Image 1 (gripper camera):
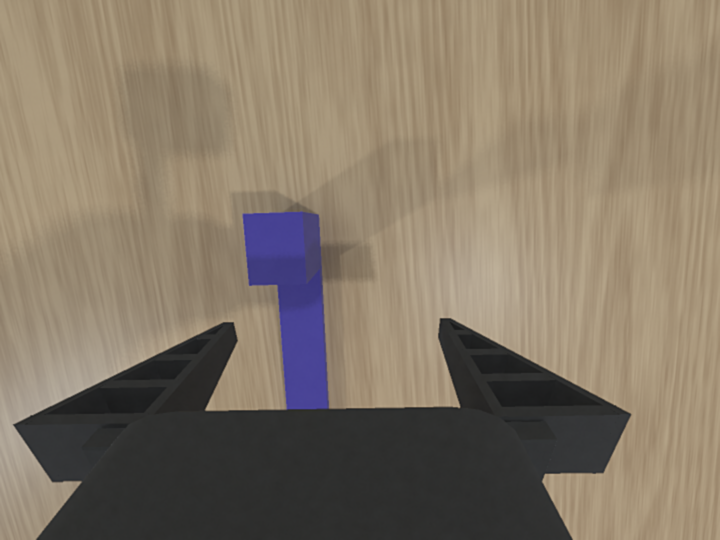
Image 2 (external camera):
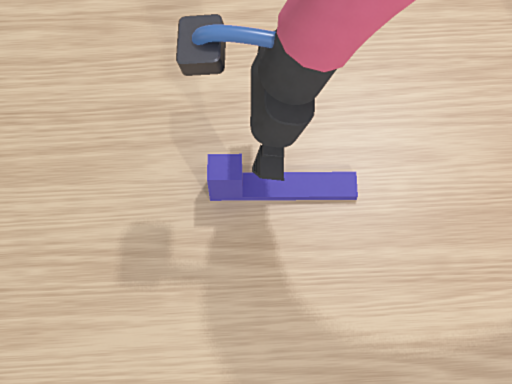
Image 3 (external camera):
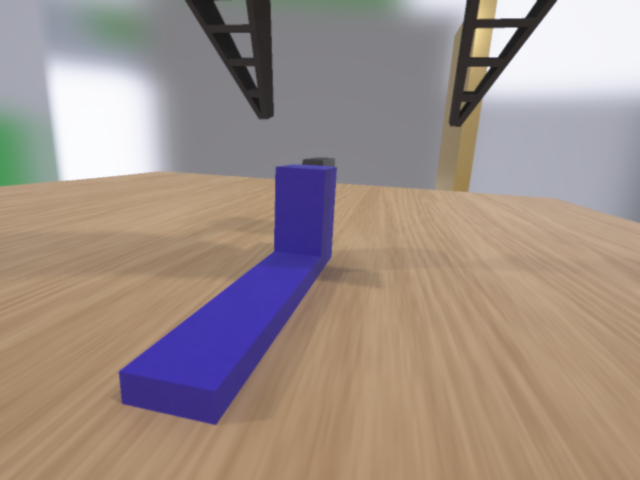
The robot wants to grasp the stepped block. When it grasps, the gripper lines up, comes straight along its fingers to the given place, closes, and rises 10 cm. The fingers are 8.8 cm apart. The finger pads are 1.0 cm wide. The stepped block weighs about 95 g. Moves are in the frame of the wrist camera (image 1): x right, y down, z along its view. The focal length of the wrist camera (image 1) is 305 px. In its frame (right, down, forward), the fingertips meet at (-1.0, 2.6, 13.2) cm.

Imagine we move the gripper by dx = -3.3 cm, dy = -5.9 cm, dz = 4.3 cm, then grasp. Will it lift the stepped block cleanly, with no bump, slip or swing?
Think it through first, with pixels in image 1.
Open fingertips: (208, 213) and (361, 210)
Their height above the table: 3.5 cm
Way in: clear.
The fingers overlap it by 2.9 cm from their tips.
Width at the pads: 2.9 cm
Once gripped, the pads press on it head-on.
Weight: about 95 g
Center of mass: (295, 291)
The pads can hold that.
Answer: Yes.
